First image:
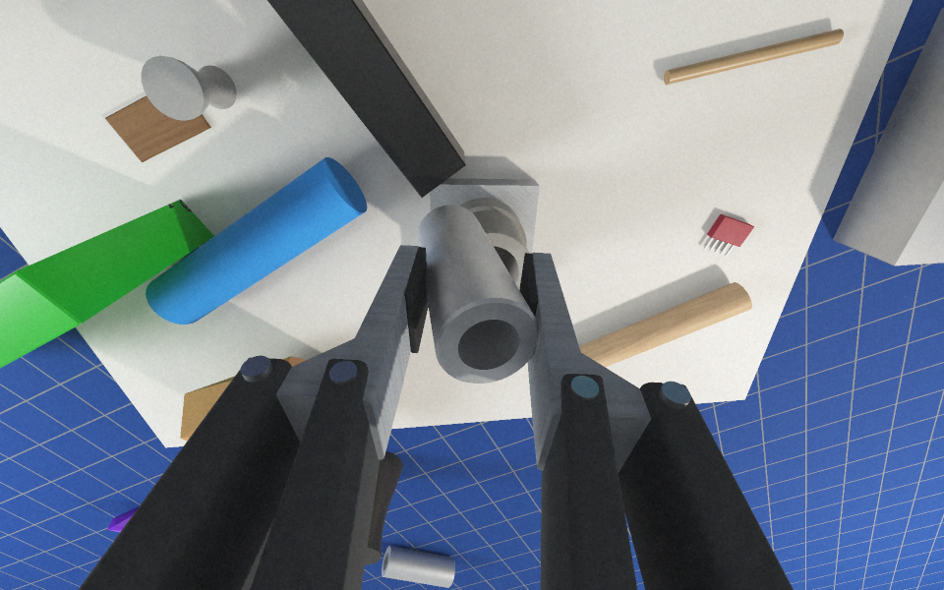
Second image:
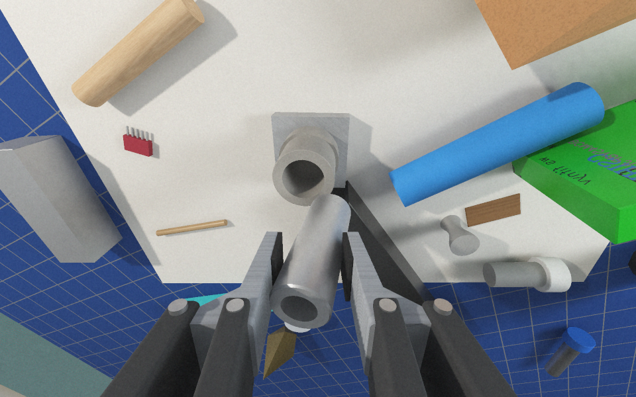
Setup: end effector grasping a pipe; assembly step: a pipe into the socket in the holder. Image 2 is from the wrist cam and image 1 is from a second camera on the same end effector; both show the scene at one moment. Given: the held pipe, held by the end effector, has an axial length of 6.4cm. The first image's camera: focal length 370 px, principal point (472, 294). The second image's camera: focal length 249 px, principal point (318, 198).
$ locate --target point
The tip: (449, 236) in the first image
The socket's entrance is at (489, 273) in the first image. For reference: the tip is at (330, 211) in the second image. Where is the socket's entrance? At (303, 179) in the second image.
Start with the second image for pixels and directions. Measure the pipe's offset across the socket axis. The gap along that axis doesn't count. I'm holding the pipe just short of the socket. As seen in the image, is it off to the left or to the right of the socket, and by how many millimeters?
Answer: To the right, 17.8 mm
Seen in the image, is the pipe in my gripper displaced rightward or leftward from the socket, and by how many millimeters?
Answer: Rightward, 17.8 mm
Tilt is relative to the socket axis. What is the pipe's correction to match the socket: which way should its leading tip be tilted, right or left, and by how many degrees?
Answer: Left, 8 degrees
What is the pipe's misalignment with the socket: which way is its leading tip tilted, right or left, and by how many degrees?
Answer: Right, 8 degrees
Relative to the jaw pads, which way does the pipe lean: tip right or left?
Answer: Right
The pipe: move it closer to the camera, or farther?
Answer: Closer
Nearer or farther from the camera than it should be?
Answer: farther
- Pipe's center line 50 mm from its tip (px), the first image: (476, 311)
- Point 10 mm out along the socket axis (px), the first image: (491, 285)
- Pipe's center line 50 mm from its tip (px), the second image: (308, 279)
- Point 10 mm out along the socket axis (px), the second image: (300, 188)
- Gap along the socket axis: 4.7 mm
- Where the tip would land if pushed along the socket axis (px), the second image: (330, 207)
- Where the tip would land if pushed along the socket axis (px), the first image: (450, 231)
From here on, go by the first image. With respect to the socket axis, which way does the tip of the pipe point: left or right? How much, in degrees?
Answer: Left, 8°
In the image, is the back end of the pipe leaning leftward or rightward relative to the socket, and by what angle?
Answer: Rightward, 8°
